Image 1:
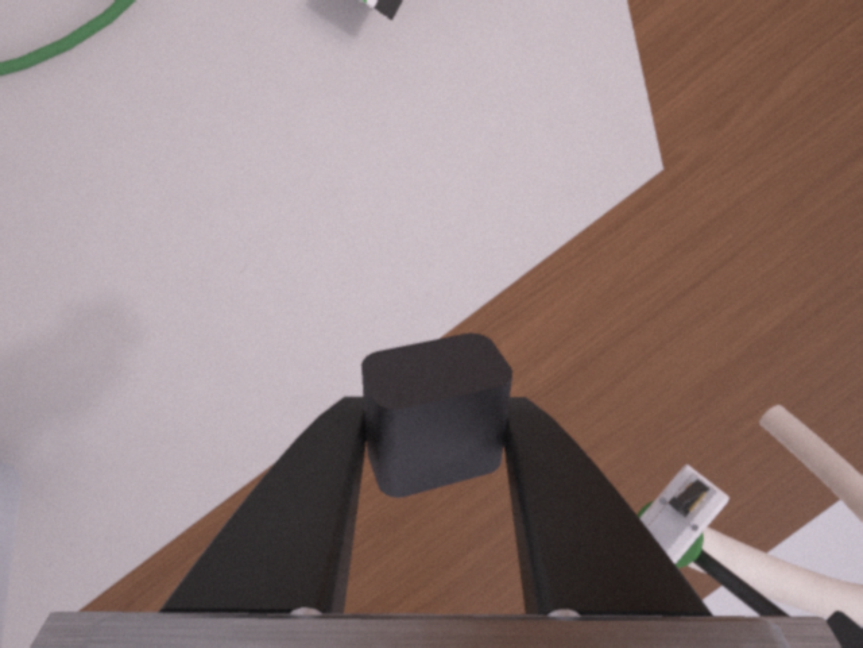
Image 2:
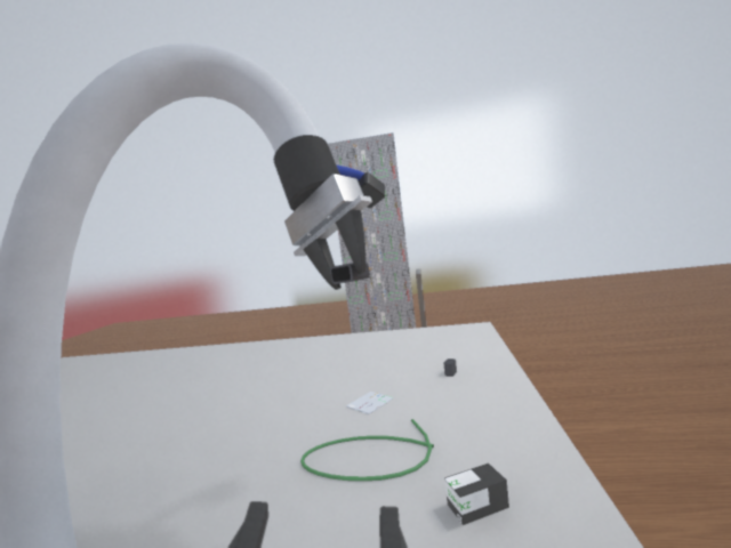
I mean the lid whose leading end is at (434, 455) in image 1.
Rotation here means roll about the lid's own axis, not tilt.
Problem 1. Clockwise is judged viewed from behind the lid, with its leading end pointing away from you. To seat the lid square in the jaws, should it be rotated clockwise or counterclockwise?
Clockwise
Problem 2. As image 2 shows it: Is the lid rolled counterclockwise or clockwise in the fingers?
Clockwise
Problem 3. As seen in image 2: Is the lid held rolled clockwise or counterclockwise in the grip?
Clockwise
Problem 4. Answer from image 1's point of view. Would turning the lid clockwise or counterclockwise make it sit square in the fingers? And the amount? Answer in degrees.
Clockwise, 20°
